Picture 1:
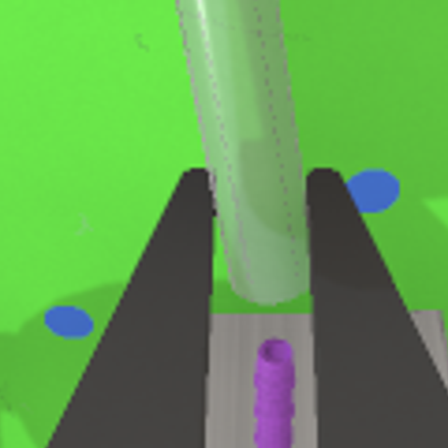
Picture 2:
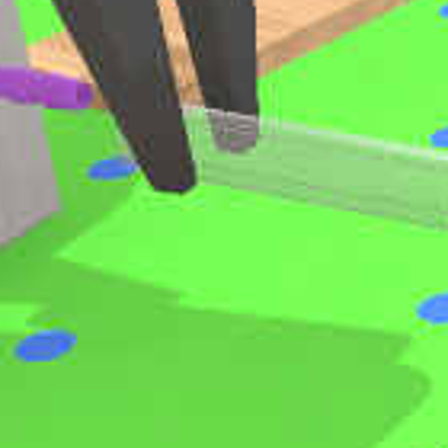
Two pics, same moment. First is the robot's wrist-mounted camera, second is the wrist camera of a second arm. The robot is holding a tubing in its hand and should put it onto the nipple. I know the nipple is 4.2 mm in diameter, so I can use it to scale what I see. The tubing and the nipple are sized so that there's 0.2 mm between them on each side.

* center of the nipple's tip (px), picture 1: [275, 350]
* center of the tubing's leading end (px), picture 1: [273, 277]
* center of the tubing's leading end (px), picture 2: [134, 131]
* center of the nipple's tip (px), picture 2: [82, 96]
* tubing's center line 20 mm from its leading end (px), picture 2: [295, 162]
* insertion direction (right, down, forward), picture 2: [-0.88, -0.15, 0.45]
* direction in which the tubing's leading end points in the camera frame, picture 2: [-0.94, -0.17, 0.30]
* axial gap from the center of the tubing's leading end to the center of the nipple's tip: 6.6 mm
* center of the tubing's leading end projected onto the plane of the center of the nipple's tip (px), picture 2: [89, 123]
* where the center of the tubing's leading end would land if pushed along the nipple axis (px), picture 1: [273, 324]

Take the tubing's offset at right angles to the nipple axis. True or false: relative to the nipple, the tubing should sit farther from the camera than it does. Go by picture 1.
False

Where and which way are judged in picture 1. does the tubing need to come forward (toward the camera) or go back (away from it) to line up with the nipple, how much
forward, 3.5 mm

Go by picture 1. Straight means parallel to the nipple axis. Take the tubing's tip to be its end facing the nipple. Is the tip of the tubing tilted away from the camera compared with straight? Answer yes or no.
no

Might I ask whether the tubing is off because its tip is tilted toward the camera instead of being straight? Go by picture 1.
Yes
